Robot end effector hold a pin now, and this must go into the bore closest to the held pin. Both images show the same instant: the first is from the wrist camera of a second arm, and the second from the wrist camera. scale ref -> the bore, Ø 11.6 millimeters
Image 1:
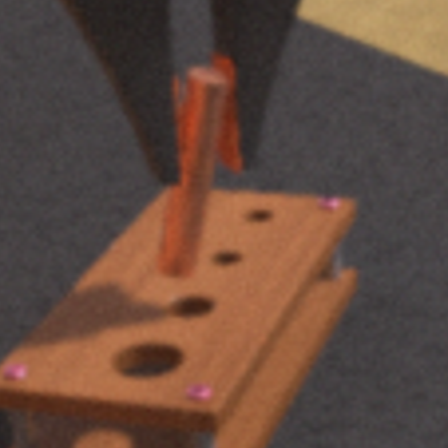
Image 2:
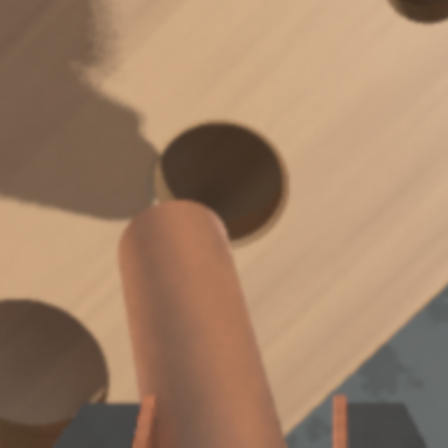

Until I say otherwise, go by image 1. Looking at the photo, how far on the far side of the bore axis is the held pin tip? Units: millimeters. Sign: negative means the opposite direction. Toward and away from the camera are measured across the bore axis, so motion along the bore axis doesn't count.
-2

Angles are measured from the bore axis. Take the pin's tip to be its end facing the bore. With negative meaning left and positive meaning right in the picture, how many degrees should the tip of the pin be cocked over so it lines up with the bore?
13°

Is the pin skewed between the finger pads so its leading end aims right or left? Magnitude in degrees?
Left, 12 degrees

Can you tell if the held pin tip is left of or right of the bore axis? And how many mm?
Left, 3 mm

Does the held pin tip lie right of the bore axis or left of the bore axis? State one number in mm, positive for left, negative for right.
3

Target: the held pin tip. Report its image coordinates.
(175, 269)

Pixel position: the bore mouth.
(189, 305)

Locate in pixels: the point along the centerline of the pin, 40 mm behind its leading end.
(204, 102)

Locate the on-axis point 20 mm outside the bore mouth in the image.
(182, 226)

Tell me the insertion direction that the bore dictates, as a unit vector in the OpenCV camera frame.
[0.07, 0.89, 0.46]

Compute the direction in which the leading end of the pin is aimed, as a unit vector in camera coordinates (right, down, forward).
[-0.17, 0.88, 0.45]

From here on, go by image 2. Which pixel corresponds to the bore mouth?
(218, 185)

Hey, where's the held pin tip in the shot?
(173, 249)

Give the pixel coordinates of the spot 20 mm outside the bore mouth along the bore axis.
(200, 297)

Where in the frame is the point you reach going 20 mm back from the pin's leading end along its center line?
(206, 403)

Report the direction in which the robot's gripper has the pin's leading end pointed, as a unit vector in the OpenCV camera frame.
[-0.21, -0.31, 0.93]

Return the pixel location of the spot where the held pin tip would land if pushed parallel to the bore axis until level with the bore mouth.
(184, 194)

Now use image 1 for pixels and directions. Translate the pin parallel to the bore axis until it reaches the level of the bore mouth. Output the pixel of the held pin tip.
(179, 310)
